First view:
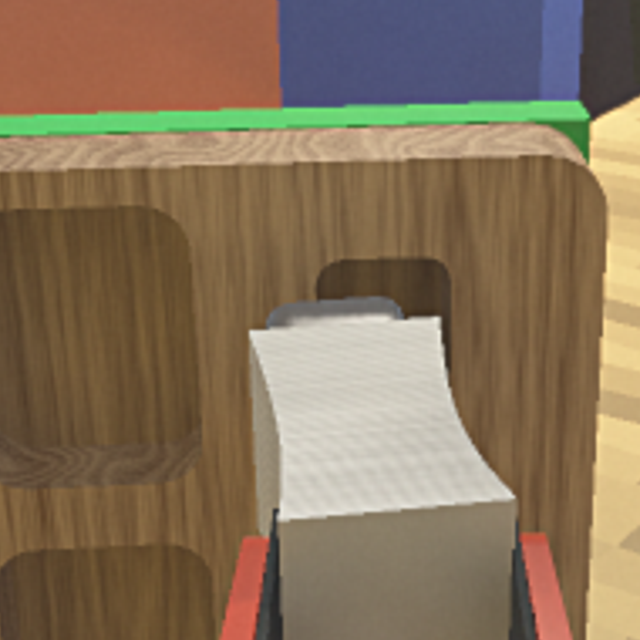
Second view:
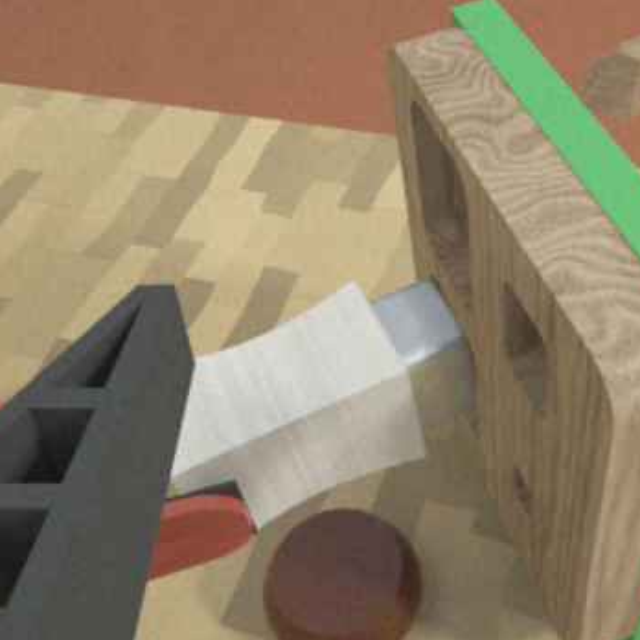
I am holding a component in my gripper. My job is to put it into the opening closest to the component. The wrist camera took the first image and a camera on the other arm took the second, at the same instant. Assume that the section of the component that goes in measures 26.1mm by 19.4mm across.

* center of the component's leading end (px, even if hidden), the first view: (334, 378)
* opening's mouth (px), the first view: (384, 341)
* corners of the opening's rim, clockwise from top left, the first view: (314, 260), (451, 255), (450, 417), (319, 422)
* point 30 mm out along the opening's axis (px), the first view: (400, 435)
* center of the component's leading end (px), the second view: (452, 343)
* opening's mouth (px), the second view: (524, 352)
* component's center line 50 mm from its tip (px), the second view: (220, 447)
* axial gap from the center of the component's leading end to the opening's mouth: 12.2 mm
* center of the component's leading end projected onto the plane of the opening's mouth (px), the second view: (507, 324)
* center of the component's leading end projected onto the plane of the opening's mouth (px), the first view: (331, 342)

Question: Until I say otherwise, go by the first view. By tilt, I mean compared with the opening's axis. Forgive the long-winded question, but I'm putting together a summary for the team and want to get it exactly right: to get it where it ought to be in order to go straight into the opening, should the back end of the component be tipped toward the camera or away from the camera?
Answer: Toward

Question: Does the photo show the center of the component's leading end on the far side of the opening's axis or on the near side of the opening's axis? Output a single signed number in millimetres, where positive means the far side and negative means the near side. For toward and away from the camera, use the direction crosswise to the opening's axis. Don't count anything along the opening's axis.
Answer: -0.9

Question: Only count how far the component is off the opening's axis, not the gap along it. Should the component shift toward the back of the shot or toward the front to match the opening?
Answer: Toward the back

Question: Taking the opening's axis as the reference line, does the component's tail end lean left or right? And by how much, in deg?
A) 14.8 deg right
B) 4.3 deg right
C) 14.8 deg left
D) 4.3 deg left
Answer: B

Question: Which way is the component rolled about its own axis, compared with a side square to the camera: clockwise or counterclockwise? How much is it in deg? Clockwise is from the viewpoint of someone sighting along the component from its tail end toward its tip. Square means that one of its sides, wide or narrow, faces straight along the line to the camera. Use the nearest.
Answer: clockwise, 11.5 deg
